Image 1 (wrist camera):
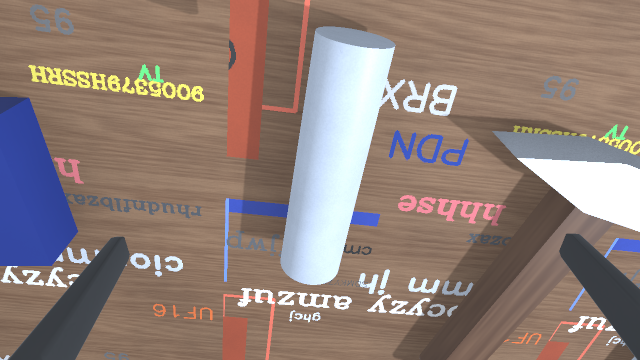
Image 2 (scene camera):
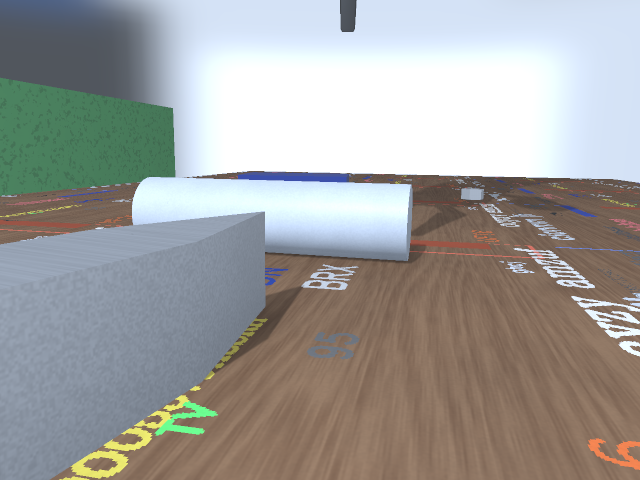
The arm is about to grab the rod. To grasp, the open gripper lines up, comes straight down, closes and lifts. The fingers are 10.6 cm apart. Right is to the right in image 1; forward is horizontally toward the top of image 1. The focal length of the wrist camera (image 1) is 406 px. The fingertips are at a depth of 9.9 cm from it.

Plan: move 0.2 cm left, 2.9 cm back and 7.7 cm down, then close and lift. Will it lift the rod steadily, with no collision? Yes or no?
No
